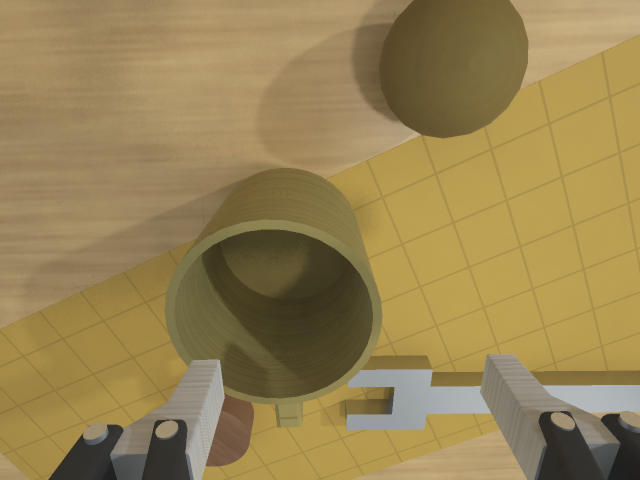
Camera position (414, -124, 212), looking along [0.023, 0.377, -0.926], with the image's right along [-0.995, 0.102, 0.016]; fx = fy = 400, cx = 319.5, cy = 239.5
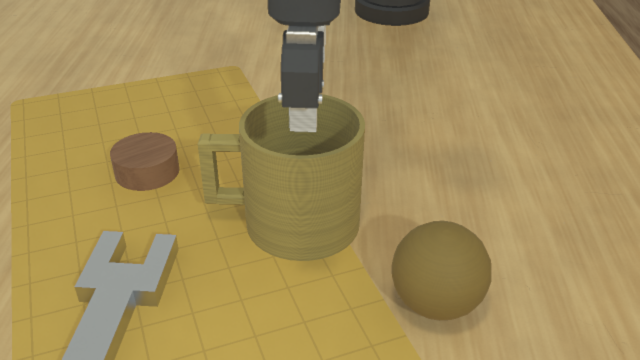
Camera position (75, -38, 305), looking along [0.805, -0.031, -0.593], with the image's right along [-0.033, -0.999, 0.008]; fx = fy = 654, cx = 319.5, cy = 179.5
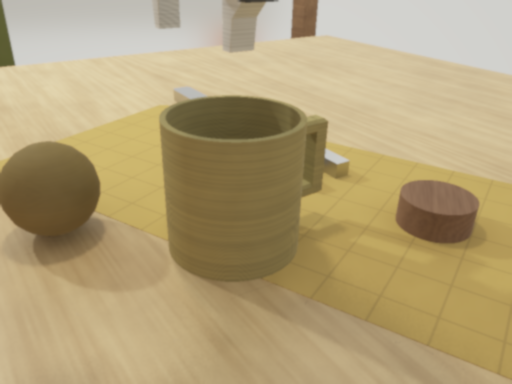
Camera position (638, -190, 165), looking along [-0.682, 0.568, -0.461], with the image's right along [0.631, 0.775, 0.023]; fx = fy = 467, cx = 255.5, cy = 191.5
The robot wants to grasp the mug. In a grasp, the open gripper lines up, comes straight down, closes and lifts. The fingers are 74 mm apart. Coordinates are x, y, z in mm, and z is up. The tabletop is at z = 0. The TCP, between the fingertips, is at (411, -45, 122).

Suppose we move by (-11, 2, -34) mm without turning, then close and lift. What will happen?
The fingers miss it, and close on air.
